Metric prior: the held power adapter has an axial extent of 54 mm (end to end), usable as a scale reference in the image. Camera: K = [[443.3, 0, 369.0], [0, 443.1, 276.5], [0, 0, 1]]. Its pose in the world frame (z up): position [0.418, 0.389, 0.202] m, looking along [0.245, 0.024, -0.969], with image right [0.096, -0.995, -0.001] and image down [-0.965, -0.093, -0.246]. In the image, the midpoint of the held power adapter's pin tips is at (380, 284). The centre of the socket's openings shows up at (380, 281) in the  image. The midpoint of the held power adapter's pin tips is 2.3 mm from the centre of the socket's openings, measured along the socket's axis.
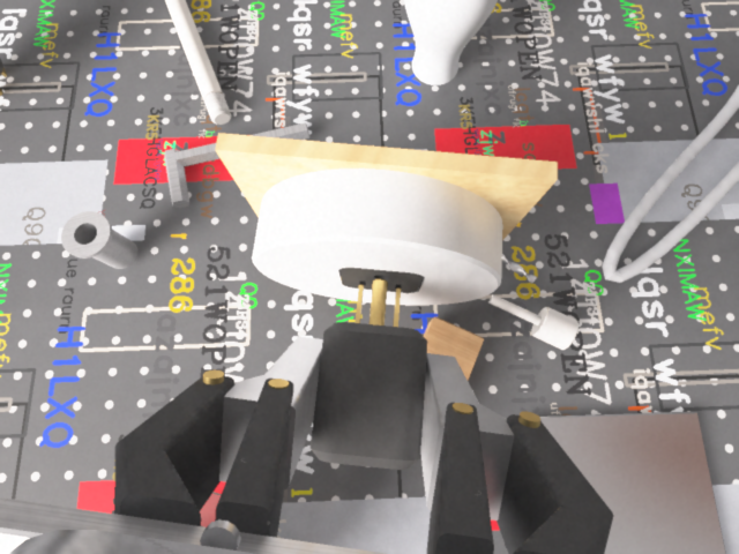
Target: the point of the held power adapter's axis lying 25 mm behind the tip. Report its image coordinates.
(373, 360)
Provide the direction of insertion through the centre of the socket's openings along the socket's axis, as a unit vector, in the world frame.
[1.00, 0.00, 0.00]
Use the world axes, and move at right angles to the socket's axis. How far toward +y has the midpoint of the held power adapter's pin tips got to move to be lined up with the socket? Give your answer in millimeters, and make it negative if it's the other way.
-0.2
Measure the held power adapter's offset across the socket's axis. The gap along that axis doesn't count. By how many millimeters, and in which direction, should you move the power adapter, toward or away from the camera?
5.2 mm away from the camera
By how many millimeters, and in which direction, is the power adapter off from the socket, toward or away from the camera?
5.2 mm toward the camera
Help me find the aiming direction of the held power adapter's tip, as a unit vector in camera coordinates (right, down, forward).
[0.09, -0.96, 0.25]
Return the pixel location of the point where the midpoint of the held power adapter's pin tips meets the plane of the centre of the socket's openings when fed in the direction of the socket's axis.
(380, 277)
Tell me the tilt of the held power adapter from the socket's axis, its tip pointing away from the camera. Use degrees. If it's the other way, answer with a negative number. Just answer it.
0
